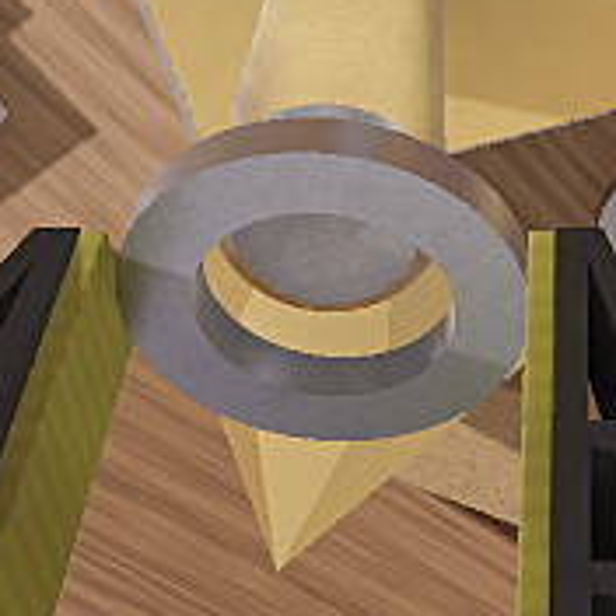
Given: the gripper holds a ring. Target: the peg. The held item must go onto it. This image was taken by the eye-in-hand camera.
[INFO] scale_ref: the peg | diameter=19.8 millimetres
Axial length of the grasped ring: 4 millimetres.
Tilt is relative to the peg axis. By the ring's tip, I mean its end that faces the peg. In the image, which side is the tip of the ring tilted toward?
Right

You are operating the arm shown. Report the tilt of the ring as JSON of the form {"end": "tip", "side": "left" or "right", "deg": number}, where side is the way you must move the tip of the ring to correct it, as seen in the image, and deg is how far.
{"end": "tip", "side": "left", "deg": 2}

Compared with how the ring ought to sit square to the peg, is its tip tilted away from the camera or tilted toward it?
Toward it

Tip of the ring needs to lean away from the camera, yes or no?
Yes

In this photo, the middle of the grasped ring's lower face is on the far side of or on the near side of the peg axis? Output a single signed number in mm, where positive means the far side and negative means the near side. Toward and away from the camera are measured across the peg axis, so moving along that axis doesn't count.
0.9

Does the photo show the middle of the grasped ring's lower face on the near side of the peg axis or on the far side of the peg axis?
far side

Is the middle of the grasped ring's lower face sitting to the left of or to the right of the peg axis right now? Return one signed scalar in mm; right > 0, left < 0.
0.8
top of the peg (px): [327, 222]
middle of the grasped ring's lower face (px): [331, 270]
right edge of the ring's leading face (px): [528, 297]
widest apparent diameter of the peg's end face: 192 px
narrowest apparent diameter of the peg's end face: 167 px
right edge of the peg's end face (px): [421, 233]
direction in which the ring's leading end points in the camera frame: [0.00, -0.65, 0.76]
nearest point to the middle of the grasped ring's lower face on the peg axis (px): [322, 259]
